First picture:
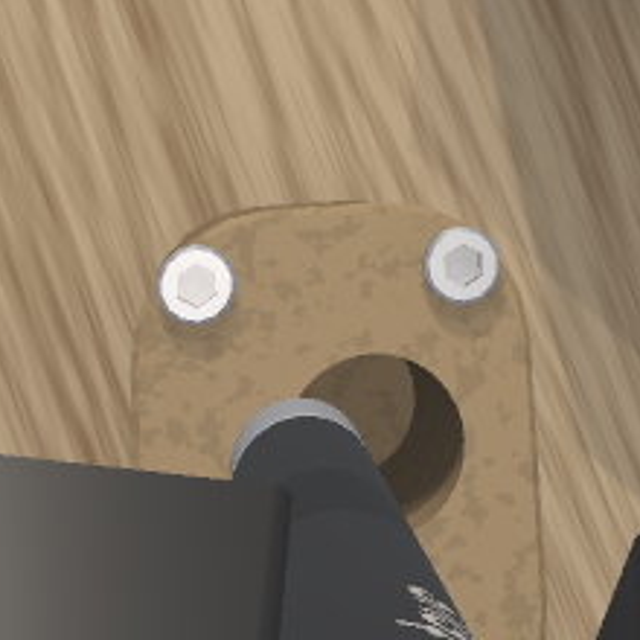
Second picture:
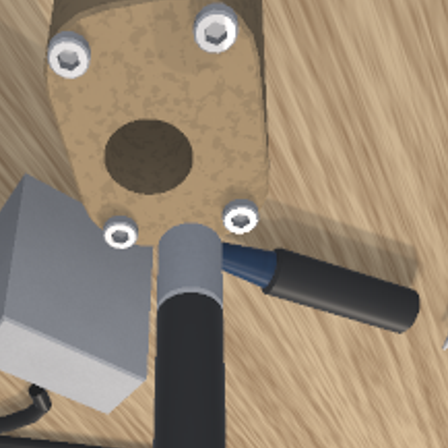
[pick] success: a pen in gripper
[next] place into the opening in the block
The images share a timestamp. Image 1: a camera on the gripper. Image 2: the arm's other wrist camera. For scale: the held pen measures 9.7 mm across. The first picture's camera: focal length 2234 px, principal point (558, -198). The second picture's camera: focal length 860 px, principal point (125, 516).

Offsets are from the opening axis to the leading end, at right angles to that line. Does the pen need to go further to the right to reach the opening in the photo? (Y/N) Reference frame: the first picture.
Y
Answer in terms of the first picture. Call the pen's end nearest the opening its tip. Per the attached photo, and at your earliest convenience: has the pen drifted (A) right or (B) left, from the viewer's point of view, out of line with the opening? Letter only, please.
B
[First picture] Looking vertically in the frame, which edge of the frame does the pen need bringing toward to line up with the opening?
The bottom edge
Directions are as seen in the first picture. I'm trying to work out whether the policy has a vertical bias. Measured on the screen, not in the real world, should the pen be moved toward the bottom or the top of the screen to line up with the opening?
Bottom
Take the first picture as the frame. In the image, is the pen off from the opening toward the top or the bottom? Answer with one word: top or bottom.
top
